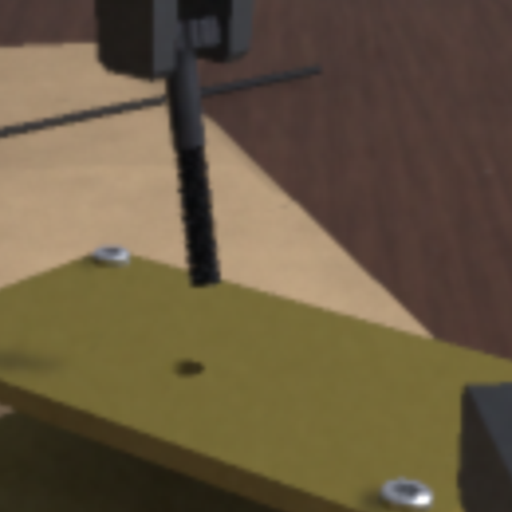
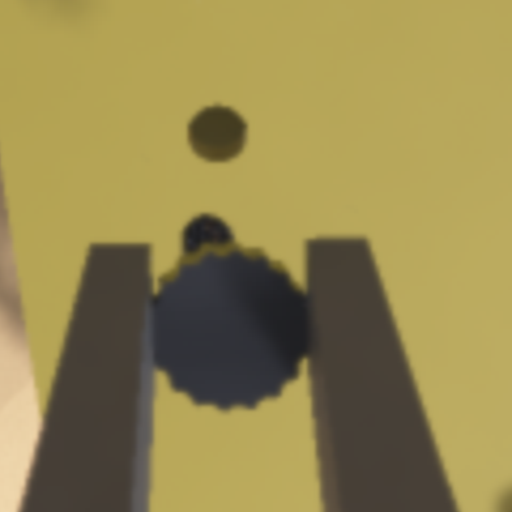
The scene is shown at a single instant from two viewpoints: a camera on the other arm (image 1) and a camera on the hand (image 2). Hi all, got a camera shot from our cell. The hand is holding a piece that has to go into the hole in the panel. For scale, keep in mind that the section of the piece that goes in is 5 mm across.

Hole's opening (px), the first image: x=184, y=368
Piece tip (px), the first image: x=205, y=284
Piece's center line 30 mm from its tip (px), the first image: x=180, y=76
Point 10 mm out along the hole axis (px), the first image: x=186, y=305
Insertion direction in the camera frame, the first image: [0.02, 0.92, 0.38]
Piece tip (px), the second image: x=207, y=239
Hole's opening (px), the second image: x=217, y=134
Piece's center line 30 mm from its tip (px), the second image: x=224, y=309
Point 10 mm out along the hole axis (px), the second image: x=218, y=172
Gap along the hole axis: 14.9 mm
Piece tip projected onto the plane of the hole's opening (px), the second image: x=206, y=178
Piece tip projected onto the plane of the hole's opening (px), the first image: x=202, y=378
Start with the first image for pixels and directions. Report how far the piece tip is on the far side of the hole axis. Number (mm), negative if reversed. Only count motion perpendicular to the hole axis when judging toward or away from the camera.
-3.9
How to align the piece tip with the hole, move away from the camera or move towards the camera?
Away
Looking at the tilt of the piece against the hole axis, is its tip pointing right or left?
Right
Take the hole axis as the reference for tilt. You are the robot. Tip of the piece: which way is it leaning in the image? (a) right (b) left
a
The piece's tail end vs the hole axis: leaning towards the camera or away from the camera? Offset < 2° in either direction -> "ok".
Away
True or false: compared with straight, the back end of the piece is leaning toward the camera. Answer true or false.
false
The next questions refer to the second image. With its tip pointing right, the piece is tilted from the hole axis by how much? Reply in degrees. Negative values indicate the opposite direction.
-3
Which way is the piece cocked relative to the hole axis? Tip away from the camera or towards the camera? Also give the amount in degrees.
Away, 14°
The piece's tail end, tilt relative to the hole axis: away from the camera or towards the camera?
Towards
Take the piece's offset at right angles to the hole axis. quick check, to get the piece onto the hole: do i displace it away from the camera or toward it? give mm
toward the camera, 4.6 mm
